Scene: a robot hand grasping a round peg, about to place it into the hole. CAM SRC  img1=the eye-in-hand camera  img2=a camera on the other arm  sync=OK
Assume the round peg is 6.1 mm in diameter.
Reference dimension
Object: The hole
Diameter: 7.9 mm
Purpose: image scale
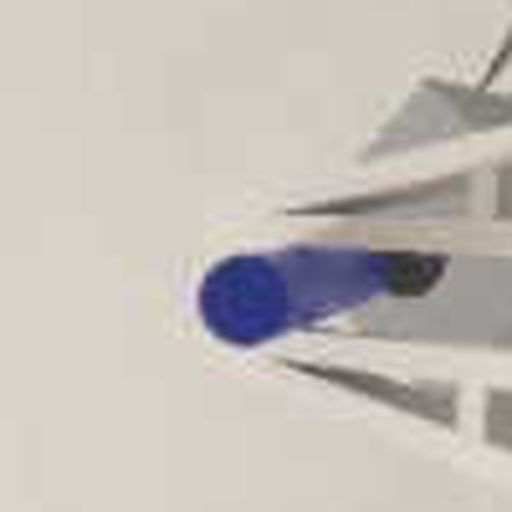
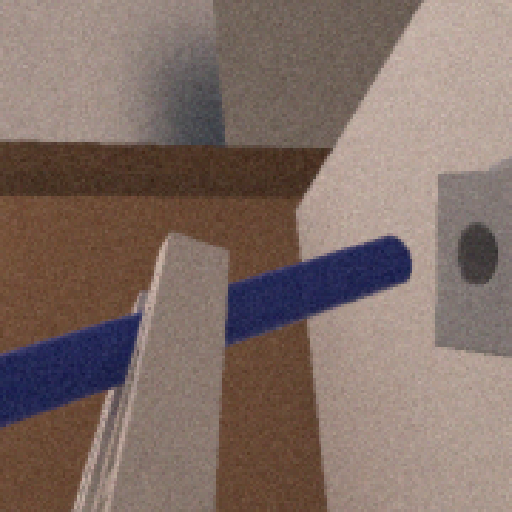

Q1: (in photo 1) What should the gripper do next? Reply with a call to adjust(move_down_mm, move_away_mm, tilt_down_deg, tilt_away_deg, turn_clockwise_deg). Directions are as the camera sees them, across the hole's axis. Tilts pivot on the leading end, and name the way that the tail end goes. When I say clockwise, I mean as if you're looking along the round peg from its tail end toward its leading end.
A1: adjust(-1.6, -0.6, -2, 16, 0)
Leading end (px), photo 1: [353, 272]
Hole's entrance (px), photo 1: [406, 256]
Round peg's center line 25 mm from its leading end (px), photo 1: [310, 283]
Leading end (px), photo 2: [395, 259]
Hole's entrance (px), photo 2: [476, 254]
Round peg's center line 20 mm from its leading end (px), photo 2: [262, 303]
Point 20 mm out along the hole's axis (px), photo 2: [339, 254]
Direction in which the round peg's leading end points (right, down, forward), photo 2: [0.65, -0.26, 0.72]
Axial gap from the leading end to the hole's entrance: 11.1 mm
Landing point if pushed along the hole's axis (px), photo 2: [468, 259]
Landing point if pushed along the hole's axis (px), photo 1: [400, 273]
